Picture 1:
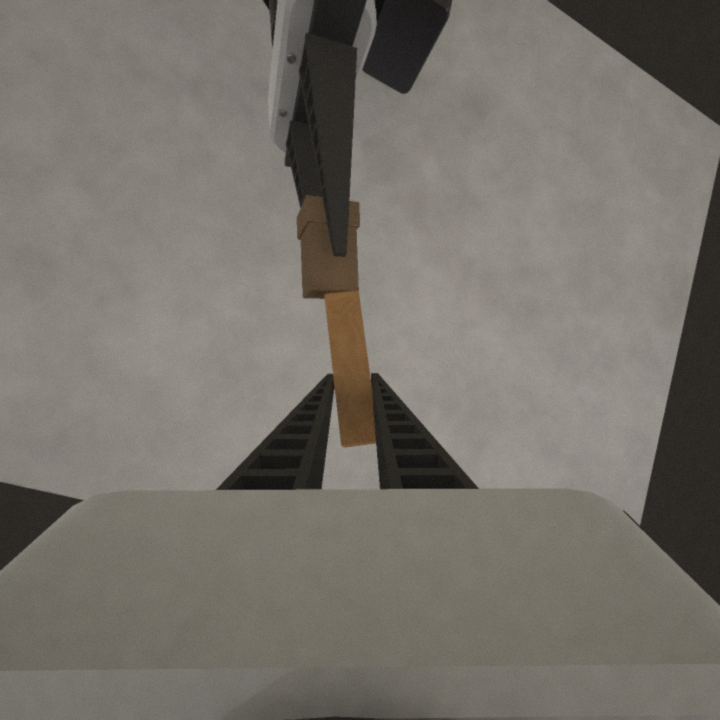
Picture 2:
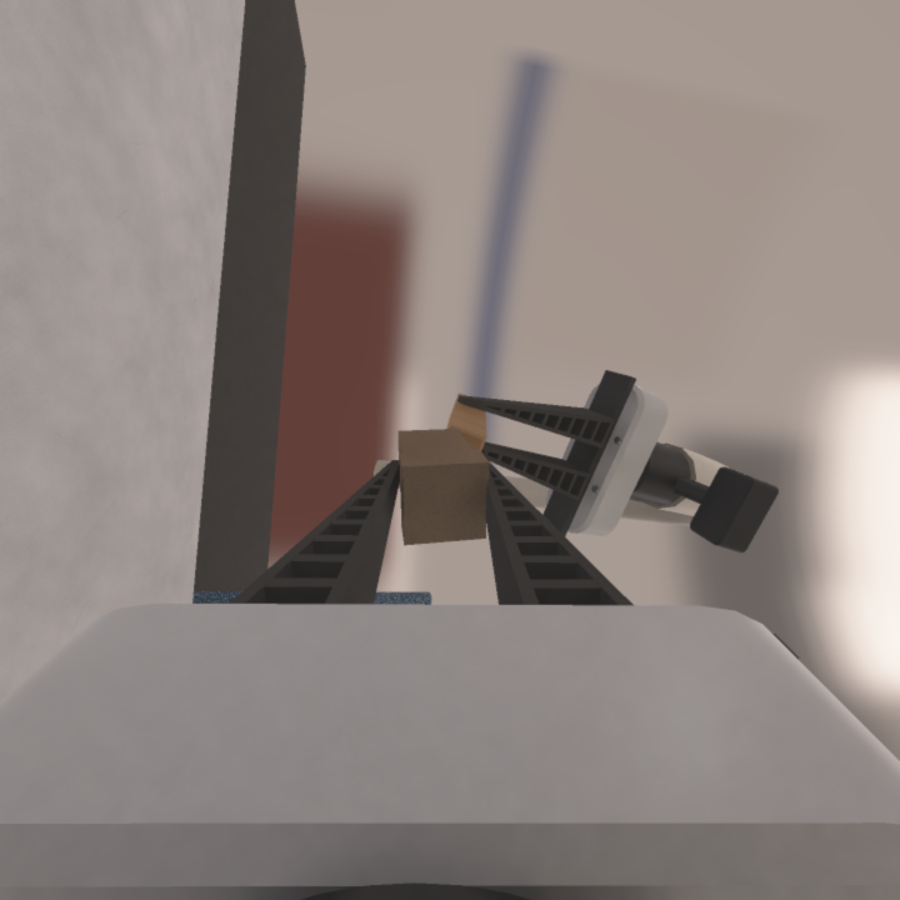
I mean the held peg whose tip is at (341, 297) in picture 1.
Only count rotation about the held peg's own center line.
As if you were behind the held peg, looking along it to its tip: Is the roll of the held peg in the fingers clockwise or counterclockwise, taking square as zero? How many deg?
0°
